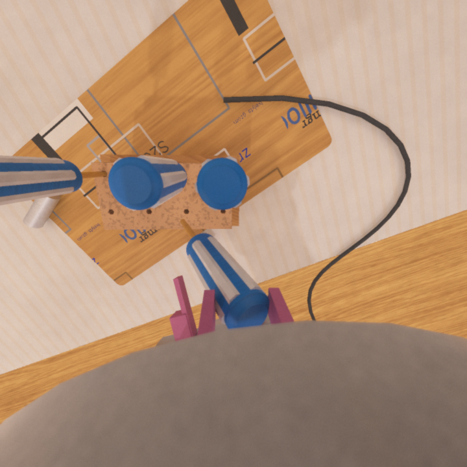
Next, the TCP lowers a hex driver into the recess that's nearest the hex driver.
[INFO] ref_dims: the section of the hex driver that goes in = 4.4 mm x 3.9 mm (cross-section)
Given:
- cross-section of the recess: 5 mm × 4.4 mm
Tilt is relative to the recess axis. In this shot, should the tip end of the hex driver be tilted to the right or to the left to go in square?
It should be tilted to the right.
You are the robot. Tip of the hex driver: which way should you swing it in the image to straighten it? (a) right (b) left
a
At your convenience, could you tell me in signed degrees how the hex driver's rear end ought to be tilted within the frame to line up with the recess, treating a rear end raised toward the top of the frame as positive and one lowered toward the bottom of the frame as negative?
+7°
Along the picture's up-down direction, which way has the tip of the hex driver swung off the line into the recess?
Upward
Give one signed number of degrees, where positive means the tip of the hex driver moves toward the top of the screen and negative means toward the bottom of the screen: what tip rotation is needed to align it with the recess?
-7
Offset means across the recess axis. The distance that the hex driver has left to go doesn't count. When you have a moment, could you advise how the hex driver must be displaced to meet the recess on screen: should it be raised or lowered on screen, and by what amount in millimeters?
Raised, 3.6 mm
